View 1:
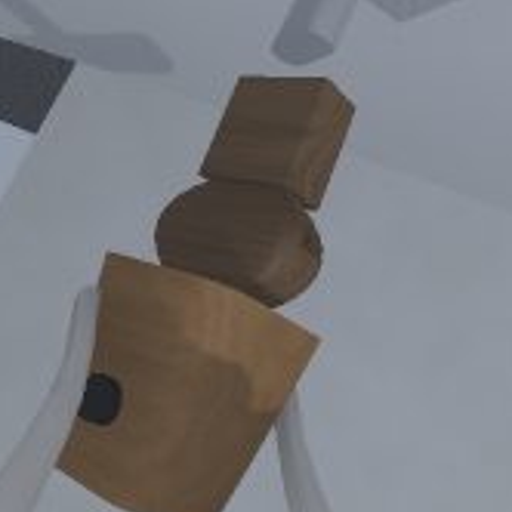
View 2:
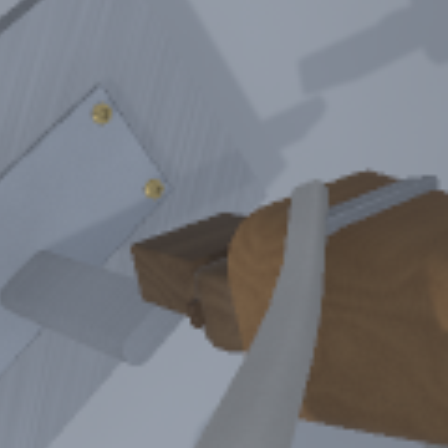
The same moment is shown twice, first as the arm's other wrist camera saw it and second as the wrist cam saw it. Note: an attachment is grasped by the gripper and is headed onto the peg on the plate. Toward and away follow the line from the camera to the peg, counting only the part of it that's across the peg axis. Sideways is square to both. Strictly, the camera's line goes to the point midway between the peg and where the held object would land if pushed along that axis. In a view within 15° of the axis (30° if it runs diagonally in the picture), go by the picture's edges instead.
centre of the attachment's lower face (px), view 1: (296, 91)
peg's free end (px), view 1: (301, 49)
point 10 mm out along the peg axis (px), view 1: (279, 94)
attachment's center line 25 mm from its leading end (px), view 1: (252, 202)
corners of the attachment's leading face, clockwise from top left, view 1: (237, 75), (328, 76), (358, 108), (269, 104)
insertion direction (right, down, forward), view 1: [0.45, -0.88, 0.18]
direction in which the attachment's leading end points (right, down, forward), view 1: [0.39, -0.90, 0.22]
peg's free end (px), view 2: (156, 327)
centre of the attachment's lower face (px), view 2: (184, 255)
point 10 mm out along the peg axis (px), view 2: (185, 337)
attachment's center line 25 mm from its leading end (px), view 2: (257, 274)
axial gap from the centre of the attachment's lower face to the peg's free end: 1.9 mm
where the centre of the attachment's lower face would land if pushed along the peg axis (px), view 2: (179, 254)
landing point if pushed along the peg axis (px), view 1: (300, 83)

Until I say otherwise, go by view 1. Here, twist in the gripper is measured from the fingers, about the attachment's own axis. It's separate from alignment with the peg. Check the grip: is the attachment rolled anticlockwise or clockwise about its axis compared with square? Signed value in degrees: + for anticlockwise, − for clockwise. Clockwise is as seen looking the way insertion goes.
-27

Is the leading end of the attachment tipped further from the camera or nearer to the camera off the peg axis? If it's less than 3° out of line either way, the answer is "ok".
ok

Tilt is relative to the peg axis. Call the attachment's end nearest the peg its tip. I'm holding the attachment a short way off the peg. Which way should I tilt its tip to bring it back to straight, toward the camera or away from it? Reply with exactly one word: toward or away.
toward

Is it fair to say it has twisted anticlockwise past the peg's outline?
No

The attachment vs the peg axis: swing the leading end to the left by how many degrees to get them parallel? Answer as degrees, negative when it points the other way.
-4

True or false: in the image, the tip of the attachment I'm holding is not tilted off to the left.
False

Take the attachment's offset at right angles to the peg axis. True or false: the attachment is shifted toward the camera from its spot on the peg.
False

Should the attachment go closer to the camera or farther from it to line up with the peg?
Closer

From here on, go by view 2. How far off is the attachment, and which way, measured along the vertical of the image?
15.7 mm toward the top

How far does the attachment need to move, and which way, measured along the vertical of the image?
15.7 mm toward the bottom

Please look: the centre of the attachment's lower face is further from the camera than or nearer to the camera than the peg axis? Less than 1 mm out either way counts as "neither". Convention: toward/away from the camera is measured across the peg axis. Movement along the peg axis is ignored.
neither

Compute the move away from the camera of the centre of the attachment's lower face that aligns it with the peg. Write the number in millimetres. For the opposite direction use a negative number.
-0.6
